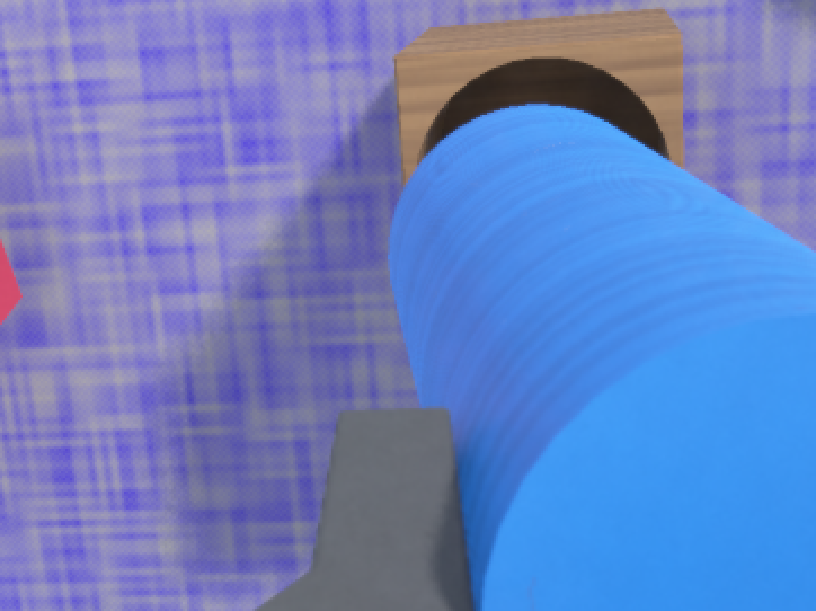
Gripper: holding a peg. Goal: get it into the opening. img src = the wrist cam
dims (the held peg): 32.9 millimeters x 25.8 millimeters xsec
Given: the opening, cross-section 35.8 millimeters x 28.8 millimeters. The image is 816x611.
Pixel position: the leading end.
(531, 252)
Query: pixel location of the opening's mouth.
(541, 189)
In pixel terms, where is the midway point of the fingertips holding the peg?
(702, 456)
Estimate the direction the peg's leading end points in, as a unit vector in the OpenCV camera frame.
[-0.01, -0.34, 0.94]
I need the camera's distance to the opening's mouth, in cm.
22.7 cm
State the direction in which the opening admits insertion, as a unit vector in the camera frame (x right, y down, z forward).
[0.15, -0.35, 0.92]
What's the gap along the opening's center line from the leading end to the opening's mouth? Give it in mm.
Hard to tell when looking along the axis: about 27 to 50 mm. A look from the side would help.
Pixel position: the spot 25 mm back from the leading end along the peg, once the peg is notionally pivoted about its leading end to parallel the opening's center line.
(523, 303)
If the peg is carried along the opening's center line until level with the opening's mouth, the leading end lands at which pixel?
(541, 188)
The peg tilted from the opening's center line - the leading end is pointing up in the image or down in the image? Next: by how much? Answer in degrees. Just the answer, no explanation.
Down, 1°
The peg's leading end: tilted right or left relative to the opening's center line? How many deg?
Left, 9°
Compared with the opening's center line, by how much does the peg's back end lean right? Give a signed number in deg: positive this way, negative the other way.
9
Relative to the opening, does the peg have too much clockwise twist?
Yes.
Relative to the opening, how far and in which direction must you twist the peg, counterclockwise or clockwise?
Twist it 3° counterclockwise.
